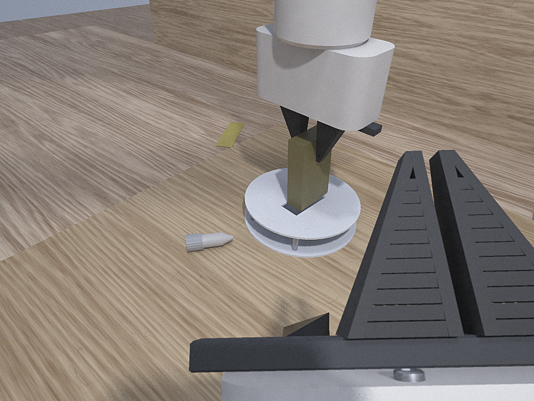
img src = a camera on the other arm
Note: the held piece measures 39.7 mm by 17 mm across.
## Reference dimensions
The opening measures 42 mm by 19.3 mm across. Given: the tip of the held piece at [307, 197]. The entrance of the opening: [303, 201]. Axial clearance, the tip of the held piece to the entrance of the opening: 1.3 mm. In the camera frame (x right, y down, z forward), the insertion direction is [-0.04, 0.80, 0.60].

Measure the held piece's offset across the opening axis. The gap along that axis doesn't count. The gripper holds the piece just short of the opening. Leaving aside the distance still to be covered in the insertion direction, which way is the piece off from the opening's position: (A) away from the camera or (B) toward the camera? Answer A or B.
A

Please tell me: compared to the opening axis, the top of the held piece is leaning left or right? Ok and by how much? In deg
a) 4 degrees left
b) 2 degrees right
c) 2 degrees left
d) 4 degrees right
a

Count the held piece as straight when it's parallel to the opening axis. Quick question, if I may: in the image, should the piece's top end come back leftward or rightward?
It should come back 4° rightward.

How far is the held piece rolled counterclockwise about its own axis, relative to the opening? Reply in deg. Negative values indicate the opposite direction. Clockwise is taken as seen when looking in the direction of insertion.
2

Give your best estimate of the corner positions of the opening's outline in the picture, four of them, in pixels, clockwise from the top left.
[280, 205], [310, 188], [325, 197], [296, 215]

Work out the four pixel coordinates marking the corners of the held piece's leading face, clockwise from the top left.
[287, 203], [313, 185], [327, 192], [301, 211]

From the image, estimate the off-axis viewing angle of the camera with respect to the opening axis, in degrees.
53 degrees

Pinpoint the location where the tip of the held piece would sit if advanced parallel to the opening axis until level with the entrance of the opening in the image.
[307, 198]

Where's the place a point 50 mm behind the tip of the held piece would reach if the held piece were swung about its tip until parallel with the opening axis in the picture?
[314, 151]

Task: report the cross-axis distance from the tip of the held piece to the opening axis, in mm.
5.7 mm
